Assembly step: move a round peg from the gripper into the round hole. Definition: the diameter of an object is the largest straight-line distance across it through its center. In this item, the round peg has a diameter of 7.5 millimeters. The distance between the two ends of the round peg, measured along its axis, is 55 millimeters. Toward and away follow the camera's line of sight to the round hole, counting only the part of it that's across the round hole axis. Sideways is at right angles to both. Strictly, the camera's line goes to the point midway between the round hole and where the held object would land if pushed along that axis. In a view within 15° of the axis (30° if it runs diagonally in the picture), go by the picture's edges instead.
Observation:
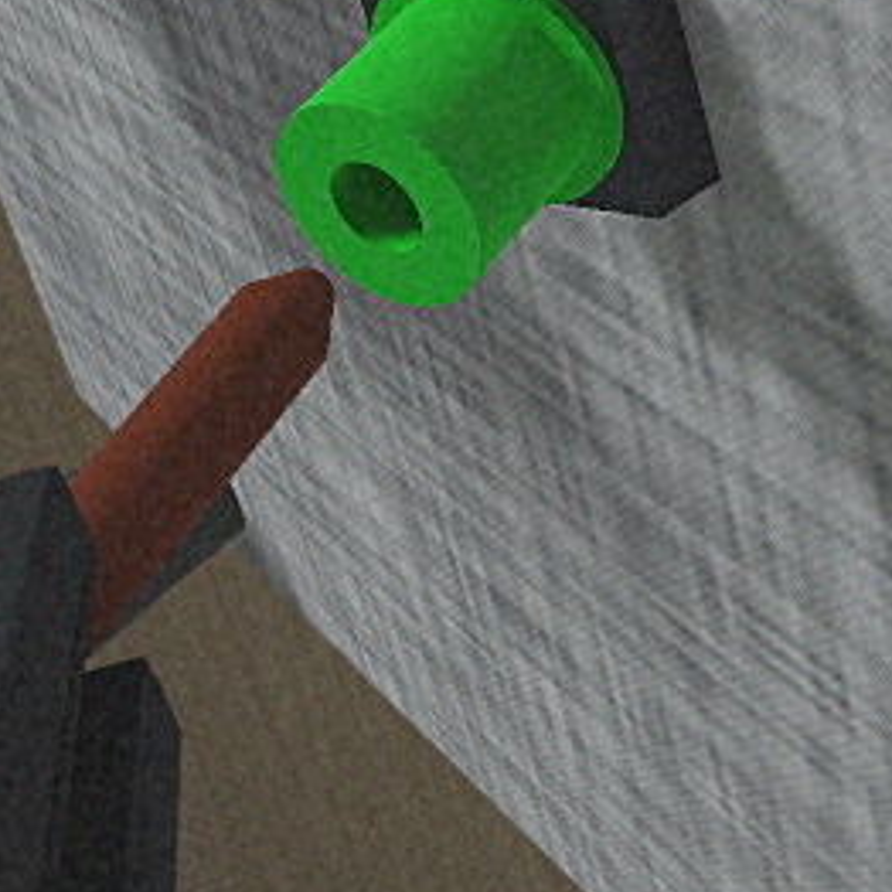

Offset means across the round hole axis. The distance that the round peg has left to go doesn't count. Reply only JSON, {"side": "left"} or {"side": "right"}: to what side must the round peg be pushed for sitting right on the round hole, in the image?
{"side": "left"}
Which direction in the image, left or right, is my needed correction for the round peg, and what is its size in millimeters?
Left, 0.7 mm
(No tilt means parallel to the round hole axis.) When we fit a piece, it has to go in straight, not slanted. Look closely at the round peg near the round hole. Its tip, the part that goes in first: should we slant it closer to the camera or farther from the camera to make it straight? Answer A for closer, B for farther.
A
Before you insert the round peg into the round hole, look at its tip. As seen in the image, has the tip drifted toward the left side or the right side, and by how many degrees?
The left side, 3 degrees
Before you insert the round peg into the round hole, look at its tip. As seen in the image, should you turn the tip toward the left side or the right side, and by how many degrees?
The right side, 3 degrees
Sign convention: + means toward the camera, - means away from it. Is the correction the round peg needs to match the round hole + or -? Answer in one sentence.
The correction is -.
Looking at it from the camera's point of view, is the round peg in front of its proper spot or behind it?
front
